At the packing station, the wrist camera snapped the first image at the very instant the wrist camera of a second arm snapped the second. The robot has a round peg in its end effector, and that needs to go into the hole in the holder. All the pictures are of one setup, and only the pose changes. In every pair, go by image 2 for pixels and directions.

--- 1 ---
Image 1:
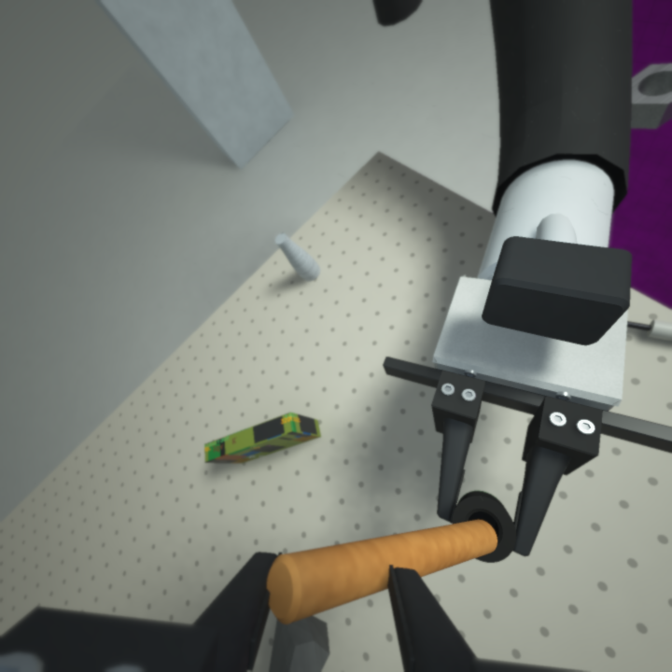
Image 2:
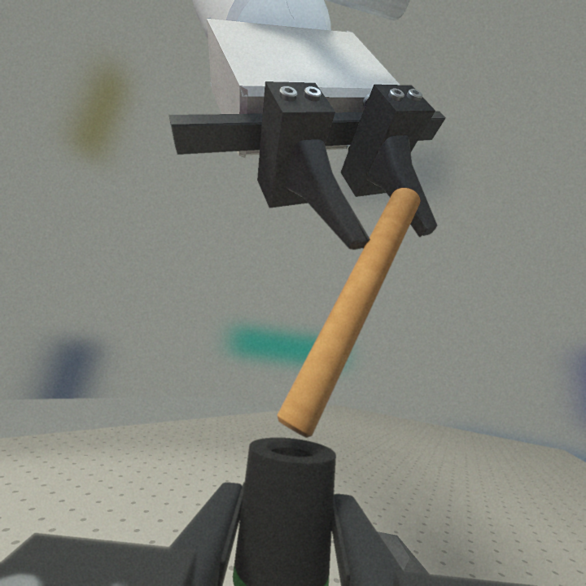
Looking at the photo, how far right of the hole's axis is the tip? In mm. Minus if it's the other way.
-0.4
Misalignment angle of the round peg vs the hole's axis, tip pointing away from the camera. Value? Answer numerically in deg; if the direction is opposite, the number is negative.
-8
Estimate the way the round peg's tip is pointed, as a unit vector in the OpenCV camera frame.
[-0.48, 0.81, -0.34]

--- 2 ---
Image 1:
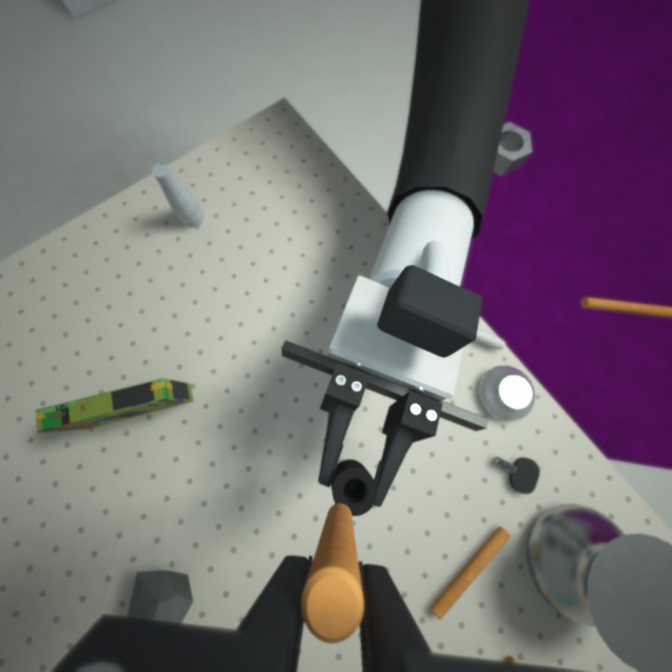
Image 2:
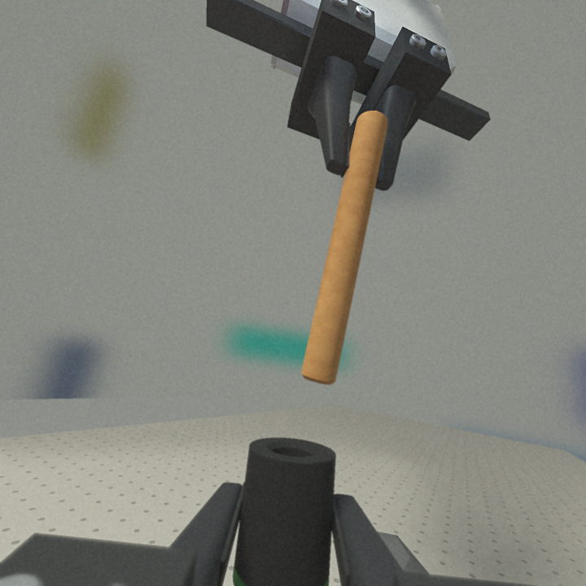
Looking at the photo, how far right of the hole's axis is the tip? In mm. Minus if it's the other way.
+4.7
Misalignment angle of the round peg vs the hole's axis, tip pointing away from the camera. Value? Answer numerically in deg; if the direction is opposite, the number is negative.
+6
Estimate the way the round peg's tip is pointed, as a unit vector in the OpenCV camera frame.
[-0.22, 0.96, -0.14]

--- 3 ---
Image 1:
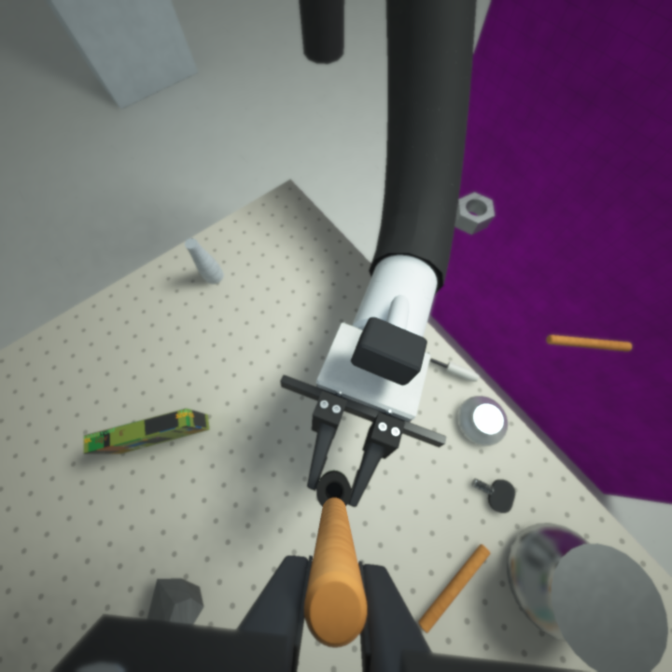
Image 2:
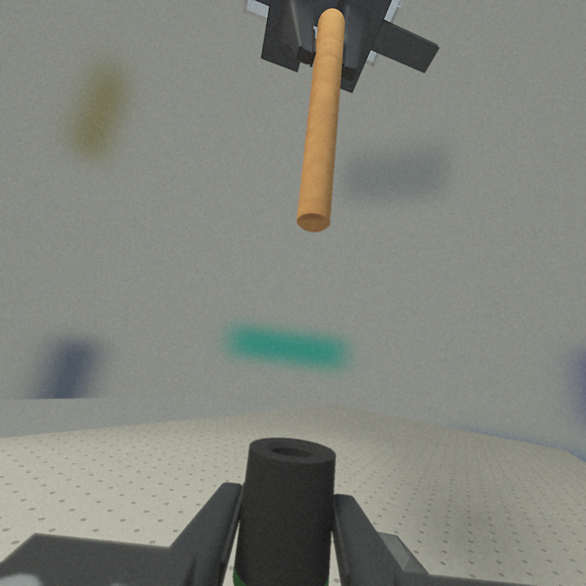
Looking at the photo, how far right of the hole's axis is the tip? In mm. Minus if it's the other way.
0.0
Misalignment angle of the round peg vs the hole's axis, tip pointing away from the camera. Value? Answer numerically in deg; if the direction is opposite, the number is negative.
0
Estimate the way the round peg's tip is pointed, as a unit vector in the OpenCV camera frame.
[-0.10, 0.96, -0.25]
